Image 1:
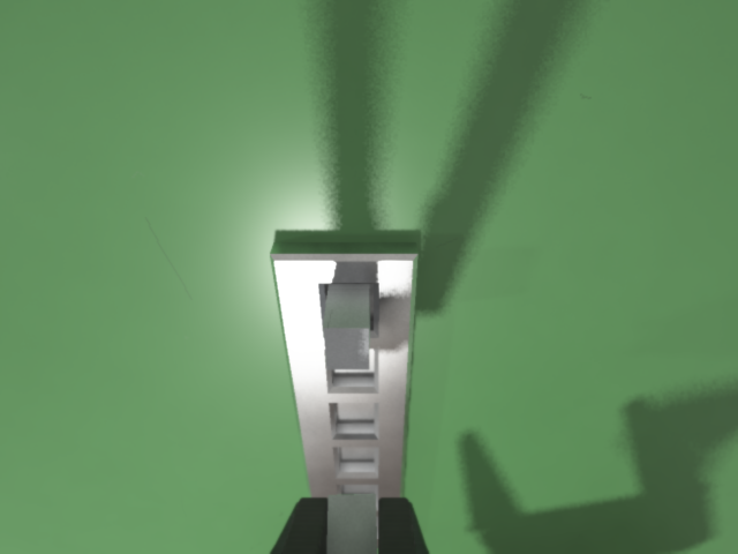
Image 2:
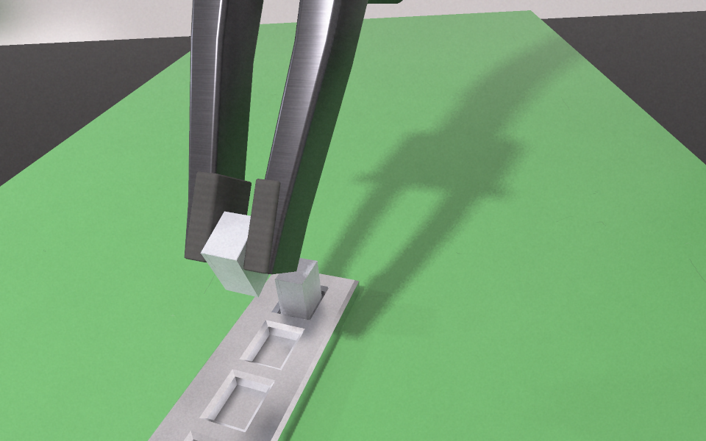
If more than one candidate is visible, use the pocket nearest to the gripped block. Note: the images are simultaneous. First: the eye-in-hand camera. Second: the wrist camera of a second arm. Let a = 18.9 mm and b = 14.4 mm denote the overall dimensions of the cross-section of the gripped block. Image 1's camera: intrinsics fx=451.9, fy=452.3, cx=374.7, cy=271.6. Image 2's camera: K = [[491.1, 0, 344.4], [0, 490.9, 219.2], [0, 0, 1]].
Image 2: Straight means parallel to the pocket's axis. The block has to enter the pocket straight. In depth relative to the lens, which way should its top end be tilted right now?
Away from the lens

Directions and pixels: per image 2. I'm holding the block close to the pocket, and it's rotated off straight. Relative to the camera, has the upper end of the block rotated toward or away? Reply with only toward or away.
toward

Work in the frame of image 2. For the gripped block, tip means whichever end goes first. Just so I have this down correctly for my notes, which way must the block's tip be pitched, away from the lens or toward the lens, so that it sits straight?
Toward

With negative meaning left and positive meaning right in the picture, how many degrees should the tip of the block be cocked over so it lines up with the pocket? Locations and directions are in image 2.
-10°

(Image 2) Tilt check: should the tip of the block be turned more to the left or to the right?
left

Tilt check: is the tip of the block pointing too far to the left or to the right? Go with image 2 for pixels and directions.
right

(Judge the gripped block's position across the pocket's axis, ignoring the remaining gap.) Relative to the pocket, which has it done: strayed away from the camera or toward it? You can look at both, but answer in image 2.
toward

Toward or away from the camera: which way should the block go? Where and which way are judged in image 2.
Away from the camera

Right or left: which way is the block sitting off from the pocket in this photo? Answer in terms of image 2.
left
